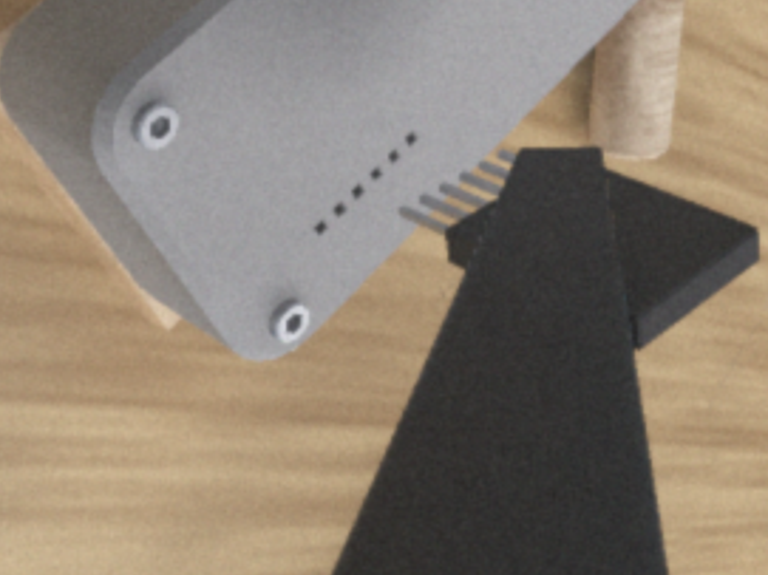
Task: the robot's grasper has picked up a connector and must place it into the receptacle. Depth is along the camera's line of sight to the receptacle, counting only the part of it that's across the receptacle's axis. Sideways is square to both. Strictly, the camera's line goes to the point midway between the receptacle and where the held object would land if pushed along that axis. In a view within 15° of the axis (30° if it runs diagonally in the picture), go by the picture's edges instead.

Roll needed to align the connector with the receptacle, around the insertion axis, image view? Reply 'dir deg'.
ccw 21
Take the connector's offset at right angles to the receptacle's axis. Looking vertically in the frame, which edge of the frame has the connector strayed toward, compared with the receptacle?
The top edge
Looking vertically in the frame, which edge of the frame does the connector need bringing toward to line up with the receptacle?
The bottom edge
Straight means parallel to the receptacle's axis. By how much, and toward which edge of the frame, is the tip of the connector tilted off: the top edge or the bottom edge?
3° toward the bottom edge
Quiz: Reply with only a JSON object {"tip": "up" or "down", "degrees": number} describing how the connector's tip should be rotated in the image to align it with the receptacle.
{"tip": "up", "degrees": 3}
